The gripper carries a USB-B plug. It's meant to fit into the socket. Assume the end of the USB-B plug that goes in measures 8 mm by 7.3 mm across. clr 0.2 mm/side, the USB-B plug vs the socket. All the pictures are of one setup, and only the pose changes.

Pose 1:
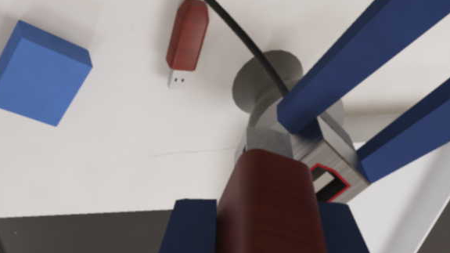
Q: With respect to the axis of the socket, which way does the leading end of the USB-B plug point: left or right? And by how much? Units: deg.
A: Right, 2 degrees
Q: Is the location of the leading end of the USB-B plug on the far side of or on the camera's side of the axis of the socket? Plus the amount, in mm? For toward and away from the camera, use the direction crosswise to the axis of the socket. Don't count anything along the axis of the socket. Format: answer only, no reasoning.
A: Camera's side, 16 mm
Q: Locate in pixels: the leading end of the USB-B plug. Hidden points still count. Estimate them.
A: (260, 146)

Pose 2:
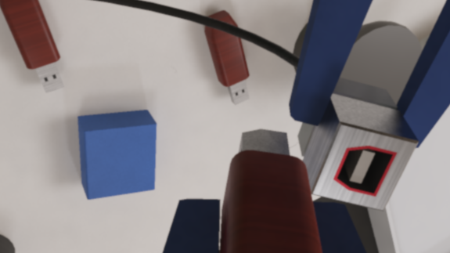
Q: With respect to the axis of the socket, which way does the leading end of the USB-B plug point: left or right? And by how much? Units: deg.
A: Right, 1 degree
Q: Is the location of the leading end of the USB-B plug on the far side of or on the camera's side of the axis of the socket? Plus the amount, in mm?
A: Camera's side, 10 mm
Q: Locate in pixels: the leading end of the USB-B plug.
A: (260, 149)

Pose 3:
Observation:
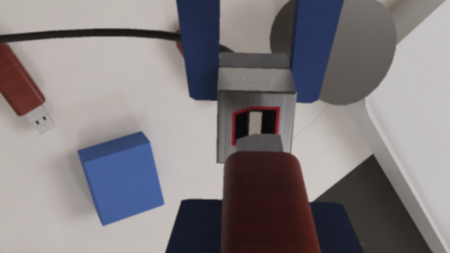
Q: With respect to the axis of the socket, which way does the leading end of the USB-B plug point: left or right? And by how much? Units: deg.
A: 0 degrees
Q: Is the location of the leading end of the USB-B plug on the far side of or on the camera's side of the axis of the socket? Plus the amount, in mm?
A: 0 mm
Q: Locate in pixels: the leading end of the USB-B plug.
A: (257, 154)
